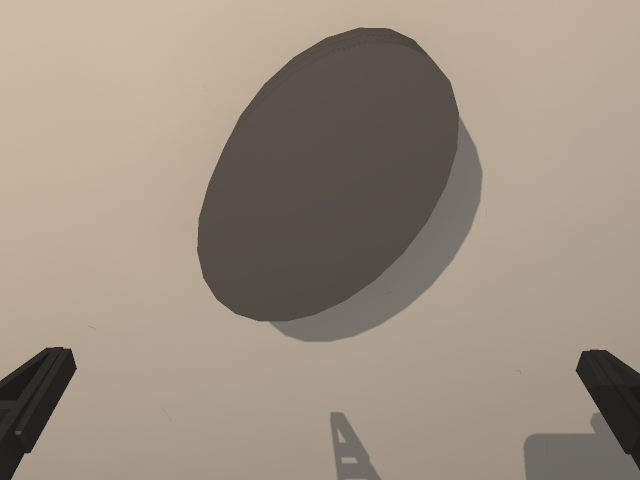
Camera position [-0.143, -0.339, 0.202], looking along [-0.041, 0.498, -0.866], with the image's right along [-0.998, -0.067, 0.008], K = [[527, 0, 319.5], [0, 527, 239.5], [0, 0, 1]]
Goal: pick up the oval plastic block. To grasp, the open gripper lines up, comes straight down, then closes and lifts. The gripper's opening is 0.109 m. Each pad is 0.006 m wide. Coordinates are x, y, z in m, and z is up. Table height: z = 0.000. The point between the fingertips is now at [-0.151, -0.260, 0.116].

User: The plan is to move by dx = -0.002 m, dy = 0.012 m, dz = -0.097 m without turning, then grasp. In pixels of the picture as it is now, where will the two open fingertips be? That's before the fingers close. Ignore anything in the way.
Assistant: [185, 208] and [466, 210]

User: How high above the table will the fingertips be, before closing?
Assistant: 0.019 m

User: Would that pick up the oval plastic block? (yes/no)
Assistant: yes
